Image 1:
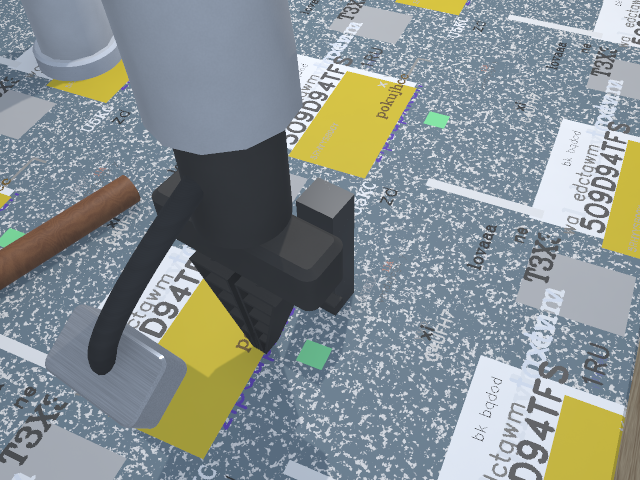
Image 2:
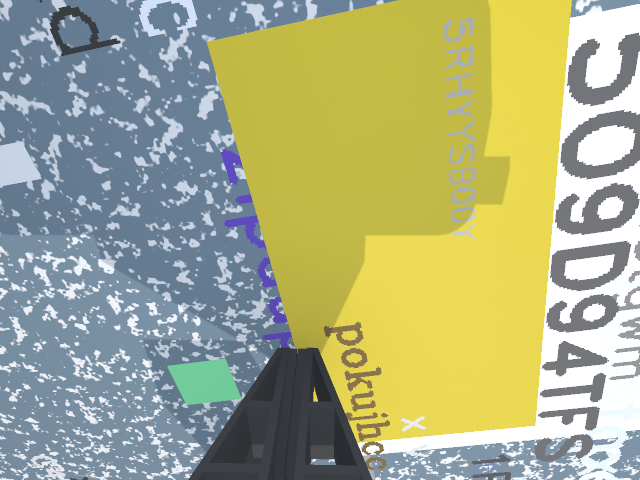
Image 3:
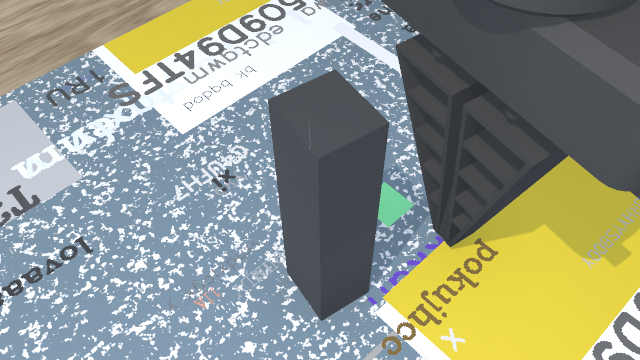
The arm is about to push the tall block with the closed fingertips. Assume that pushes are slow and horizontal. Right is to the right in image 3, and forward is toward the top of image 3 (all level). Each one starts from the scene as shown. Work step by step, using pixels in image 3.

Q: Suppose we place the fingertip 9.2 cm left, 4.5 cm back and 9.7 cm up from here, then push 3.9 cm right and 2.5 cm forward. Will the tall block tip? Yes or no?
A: Center of mass: [327, 213]
Path: [205, 180] to [341, 114]
The push is 10.2 cm up, and the edge of the base is 1.2 cm past the center of mass.
Tipping takes table friction over about 0.1, and most tables have more.
Answer: Yes

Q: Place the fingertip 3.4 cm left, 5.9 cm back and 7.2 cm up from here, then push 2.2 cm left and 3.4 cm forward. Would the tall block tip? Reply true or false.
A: Center of mass: [327, 213]
Path: [407, 268] to [330, 177]
The push is 7.7 cm up, and the edge of the base is 1.4 cm past the center of mass.
Tipping takes table friction over about 0.2, and most tables have more.
Answer: true
